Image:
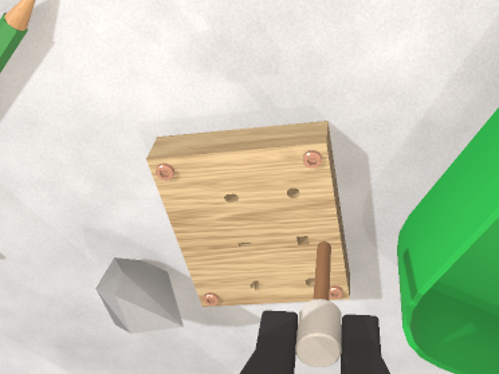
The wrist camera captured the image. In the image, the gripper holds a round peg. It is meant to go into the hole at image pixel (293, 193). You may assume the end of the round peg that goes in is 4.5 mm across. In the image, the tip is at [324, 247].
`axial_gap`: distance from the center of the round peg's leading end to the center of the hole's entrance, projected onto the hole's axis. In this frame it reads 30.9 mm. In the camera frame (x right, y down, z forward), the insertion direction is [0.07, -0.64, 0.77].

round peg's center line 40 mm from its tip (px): [319, 331]
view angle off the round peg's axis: 33°
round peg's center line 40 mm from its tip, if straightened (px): [317, 349]
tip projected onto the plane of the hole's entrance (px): [327, 188]

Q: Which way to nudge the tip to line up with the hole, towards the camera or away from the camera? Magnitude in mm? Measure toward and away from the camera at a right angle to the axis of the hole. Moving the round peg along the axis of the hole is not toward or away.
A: away, 3.6 mm

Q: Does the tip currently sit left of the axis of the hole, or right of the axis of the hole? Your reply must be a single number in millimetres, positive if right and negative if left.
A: +12.1

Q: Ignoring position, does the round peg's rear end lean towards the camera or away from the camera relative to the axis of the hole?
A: towards

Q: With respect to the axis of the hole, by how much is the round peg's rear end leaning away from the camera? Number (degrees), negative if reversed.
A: -9
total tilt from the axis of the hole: 9°
